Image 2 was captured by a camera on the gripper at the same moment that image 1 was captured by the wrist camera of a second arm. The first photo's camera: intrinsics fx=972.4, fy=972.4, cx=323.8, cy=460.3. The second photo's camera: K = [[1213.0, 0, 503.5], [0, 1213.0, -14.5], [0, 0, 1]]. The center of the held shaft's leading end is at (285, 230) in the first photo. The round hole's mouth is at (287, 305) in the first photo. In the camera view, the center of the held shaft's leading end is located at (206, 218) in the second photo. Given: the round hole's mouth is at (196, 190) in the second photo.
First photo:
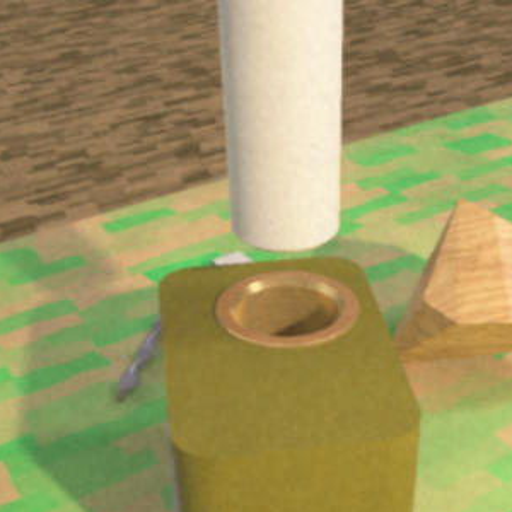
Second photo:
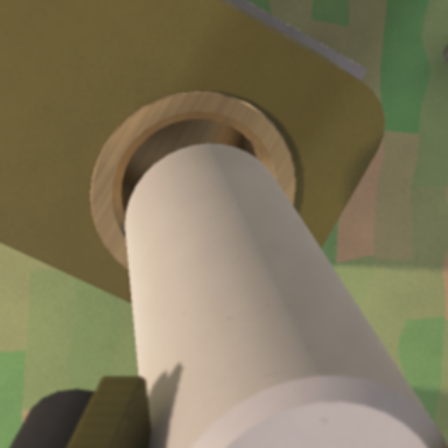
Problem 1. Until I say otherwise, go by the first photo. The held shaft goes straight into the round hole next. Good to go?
Yes. It's lined up and straight, so push it straight in.
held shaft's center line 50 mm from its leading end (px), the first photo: (281, 57)
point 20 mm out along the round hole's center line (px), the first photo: (286, 248)
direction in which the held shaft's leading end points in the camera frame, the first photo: [0.00, 0.77, 0.64]
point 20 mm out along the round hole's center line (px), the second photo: (203, 212)
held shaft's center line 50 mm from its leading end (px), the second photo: (231, 292)
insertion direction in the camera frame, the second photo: [-0.32, -0.07, 0.95]
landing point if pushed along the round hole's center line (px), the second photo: (196, 190)
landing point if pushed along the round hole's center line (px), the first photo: (286, 305)
